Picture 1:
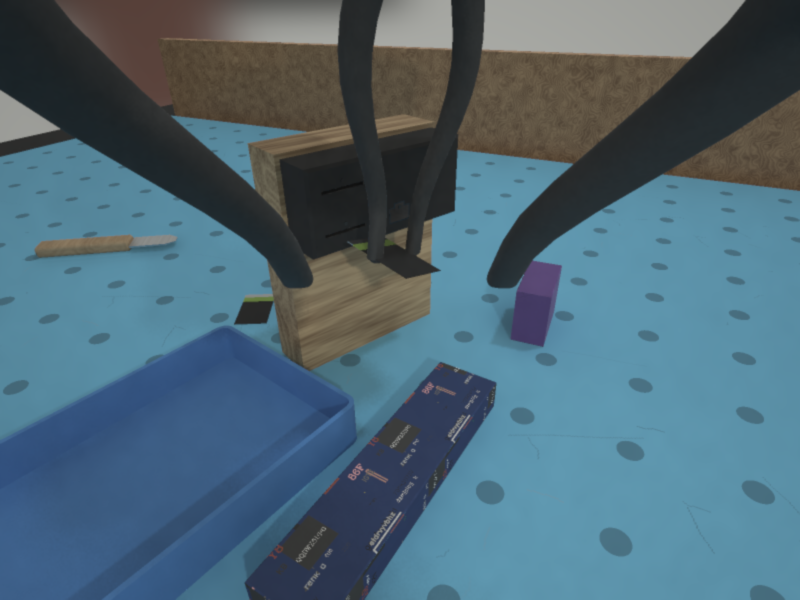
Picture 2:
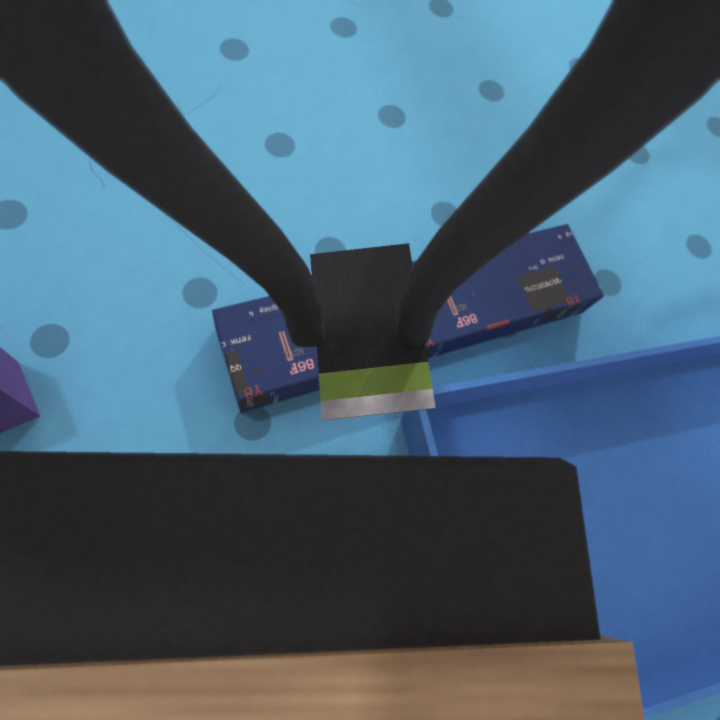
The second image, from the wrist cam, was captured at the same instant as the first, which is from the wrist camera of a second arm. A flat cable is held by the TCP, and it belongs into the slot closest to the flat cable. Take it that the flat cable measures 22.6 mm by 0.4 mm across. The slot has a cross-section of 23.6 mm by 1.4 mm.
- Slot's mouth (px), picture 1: (346, 230)
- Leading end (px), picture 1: (365, 239)
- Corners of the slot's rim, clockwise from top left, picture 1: (325, 235), (365, 223), (365, 225), (325, 238)
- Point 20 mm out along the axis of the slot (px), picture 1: (370, 243)
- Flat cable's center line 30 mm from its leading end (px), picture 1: (408, 265)
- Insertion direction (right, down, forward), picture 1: [-0.63, -0.40, 0.66]
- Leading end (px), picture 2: (378, 414)
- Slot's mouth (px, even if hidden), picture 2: (390, 485)
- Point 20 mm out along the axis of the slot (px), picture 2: (387, 384)
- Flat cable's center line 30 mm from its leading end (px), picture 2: (363, 285)
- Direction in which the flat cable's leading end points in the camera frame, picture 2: [0.10, 0.91, -0.41]
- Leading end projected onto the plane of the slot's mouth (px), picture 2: (380, 485)
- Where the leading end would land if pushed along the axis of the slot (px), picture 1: (349, 230)

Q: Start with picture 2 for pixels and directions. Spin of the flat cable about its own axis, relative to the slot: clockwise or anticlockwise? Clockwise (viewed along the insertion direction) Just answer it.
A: Clockwise

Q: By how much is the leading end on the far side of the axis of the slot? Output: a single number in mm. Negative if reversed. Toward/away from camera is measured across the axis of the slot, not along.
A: -0.1

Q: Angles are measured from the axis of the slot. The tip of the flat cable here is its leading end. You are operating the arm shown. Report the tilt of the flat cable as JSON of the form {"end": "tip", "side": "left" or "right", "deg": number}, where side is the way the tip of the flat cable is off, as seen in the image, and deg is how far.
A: {"end": "tip", "side": "right", "deg": 5}

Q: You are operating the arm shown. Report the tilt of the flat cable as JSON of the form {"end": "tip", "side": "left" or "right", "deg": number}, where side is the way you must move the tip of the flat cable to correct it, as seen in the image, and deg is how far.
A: {"end": "tip", "side": "left", "deg": 5}

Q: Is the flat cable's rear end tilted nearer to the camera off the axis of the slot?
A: No

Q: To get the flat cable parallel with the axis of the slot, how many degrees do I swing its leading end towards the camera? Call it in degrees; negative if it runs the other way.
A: -5

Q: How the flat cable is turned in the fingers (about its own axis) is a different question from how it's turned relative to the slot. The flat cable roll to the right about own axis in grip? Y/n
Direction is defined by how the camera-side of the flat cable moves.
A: No

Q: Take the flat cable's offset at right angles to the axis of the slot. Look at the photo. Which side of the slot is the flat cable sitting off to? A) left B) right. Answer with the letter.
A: A
